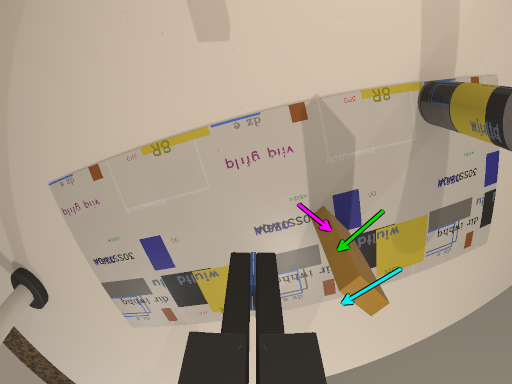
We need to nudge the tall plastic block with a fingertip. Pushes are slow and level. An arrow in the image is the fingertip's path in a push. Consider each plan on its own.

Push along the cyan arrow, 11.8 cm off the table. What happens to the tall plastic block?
It starts to tip over.

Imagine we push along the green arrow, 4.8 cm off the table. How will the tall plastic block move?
It starts to tip over.
